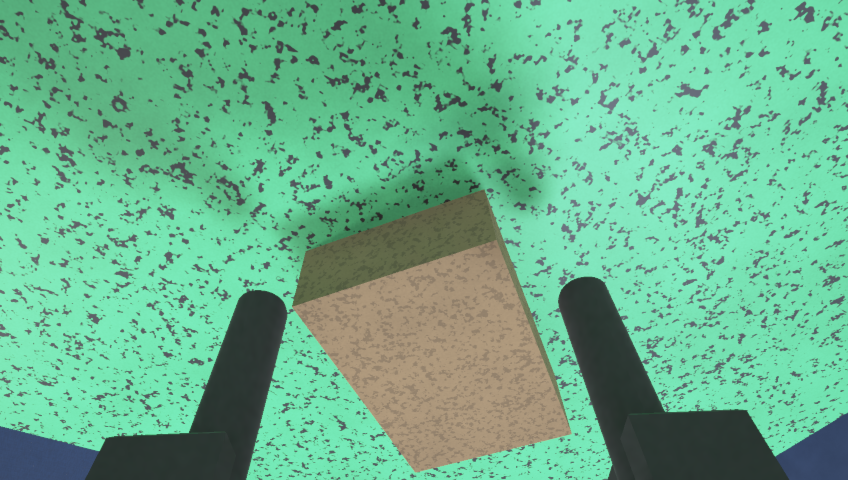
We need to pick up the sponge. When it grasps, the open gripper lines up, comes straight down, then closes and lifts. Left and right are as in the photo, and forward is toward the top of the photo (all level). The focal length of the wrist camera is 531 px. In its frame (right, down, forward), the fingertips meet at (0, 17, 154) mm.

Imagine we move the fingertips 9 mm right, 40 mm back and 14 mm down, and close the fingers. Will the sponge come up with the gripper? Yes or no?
Yes
